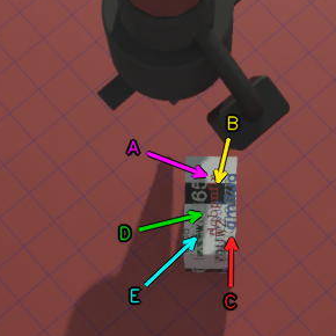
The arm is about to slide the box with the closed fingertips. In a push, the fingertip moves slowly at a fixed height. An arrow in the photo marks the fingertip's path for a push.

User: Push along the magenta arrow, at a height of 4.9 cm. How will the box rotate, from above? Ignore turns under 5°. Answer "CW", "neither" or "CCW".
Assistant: CW
